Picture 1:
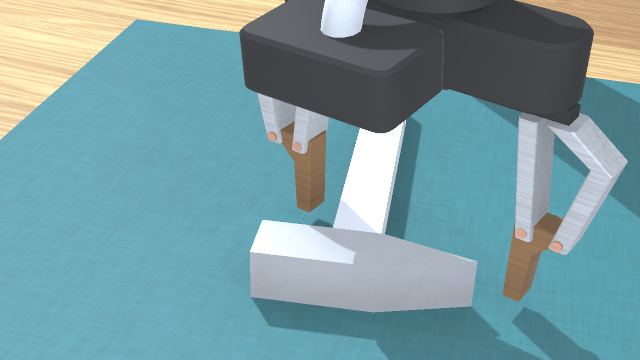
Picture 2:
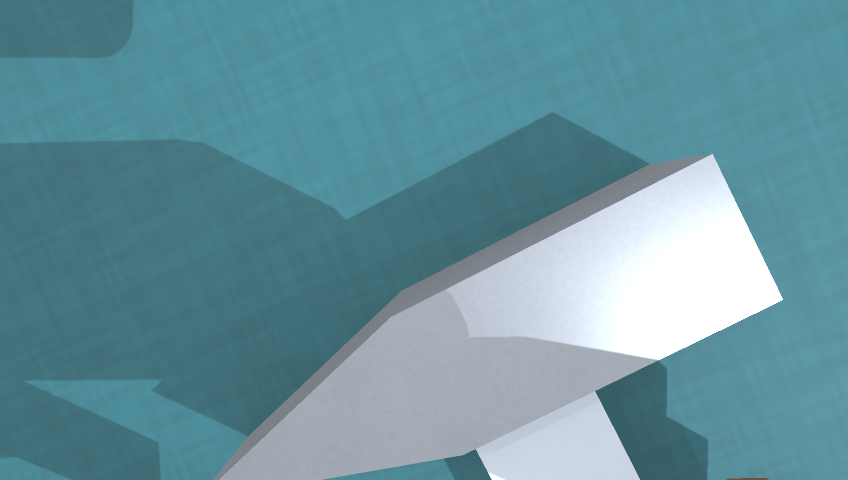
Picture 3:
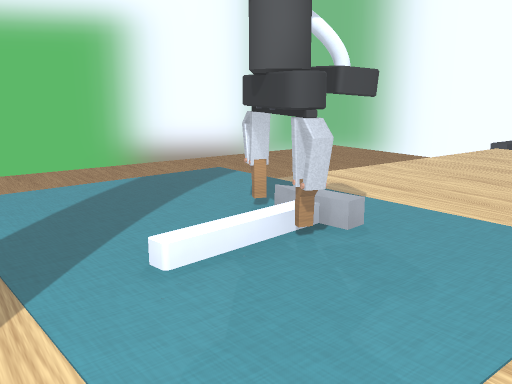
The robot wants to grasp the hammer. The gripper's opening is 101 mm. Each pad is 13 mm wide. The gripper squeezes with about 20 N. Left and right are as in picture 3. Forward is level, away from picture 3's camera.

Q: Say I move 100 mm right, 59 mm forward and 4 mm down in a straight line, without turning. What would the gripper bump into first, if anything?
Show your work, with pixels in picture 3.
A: Path of the gripper's tip: (279, 209) to (374, 198)
Height above the table: 9 mm to 5 mm
After 34 mm, a finger hits the hammer at (341, 219).
Answer: The hammer
